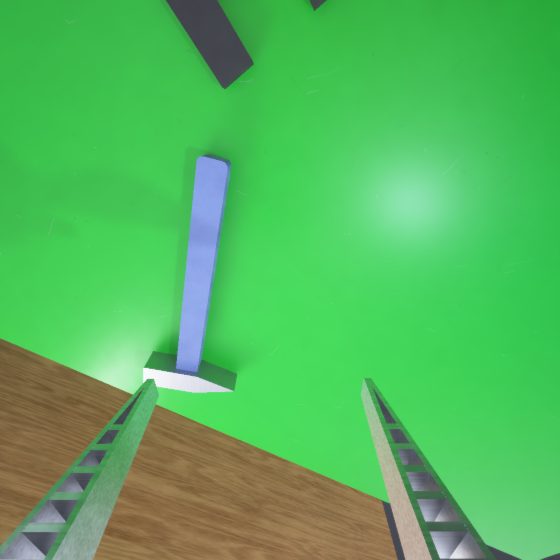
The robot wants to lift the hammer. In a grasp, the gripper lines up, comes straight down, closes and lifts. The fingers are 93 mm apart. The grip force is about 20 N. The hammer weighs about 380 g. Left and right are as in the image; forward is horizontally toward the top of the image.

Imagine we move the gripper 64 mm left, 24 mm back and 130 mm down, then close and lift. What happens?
It swings in the fingers, since they grip too far from its center of mass.

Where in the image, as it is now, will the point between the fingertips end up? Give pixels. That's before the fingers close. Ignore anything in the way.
(198, 287)

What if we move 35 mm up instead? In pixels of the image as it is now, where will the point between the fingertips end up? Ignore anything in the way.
(252, 468)

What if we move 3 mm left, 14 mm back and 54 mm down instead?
(260, 333)

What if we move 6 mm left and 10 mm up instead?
(243, 405)

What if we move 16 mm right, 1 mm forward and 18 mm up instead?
(296, 421)

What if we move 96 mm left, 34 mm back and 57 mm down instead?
(128, 353)

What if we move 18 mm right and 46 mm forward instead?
(302, 301)

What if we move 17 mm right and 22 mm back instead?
(296, 417)

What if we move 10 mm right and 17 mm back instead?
(280, 411)
